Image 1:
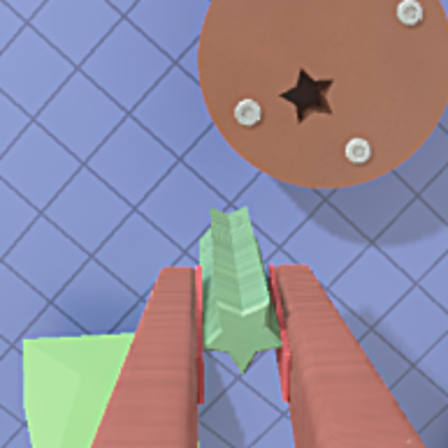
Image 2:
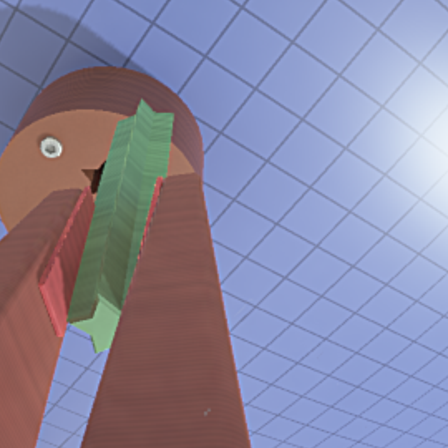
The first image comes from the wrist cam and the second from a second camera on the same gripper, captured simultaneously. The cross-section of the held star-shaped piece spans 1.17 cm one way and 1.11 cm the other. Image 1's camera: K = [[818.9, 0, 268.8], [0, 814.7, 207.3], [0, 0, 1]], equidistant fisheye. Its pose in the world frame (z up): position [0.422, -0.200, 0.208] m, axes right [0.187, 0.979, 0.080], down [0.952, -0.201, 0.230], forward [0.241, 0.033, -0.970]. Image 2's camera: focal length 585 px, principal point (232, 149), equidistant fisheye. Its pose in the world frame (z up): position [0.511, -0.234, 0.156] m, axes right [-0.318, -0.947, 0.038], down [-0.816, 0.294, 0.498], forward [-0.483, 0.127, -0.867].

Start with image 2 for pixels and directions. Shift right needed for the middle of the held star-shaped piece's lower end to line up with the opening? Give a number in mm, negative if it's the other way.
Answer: -6.7
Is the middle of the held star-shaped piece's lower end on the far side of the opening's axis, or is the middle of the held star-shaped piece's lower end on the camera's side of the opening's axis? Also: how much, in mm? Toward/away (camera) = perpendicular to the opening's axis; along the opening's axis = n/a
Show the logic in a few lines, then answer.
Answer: Tip at (147, 124), opening at (104, 180)
Gap along the axis ≈ 21.2 mm
Pushed straight in, it lands at (155, 83)
Its miss has a component of 106.6 px towards the camera
Scale that way ≈ 3.52 px/mm
Offset = 106.6 / 3.52 = 30.3 mm
=> camera's side, 30.3 mm
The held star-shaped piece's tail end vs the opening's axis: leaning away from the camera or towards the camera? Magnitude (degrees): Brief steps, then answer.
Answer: If it were straight, the held star-shaped piece would be seen about 28° from end-on
It's seen about 28° from end-on
Its tail end leans 28 - 28 = 0°
=> 0°
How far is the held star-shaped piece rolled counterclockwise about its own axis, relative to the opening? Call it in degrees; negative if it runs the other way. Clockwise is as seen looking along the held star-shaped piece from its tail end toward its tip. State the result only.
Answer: 20
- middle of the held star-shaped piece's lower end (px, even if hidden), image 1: (228, 229)
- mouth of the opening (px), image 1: (309, 96)
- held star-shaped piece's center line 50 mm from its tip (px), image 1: (240, 320)
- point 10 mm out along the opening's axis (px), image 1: (315, 100)
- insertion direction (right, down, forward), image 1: [-0.08, -0.23, 0.97]
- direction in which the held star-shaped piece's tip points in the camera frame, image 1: [-0.08, -0.23, 0.97]
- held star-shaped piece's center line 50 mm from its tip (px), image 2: (115, 298)
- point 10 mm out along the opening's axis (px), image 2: (98, 202)
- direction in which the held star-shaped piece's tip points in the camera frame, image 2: [-0.04, -0.50, 0.87]
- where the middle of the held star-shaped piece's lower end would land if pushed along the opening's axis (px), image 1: (225, 205)
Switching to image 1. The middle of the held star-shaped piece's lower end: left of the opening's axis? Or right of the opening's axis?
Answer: left
